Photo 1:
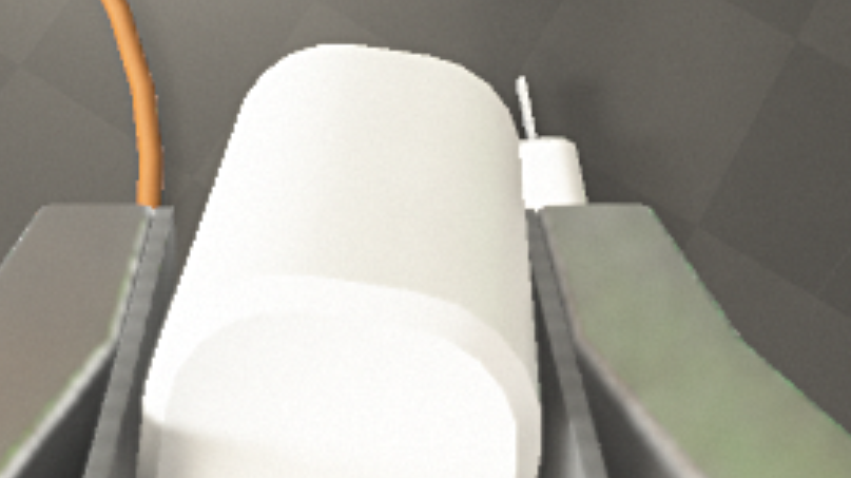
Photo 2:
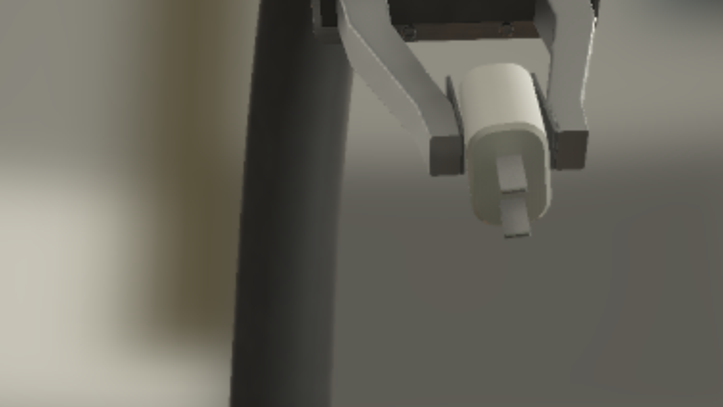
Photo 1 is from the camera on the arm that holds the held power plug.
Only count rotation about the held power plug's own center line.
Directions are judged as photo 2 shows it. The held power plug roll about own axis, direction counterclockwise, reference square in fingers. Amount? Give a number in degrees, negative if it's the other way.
7

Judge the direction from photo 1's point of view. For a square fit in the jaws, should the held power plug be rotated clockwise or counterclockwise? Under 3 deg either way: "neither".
Counterclockwise

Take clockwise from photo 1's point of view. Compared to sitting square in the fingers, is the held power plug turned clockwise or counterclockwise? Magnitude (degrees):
7 deg clockwise

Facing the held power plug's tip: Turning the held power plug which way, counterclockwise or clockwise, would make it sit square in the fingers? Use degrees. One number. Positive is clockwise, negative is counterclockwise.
7

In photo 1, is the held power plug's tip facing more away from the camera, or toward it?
Away
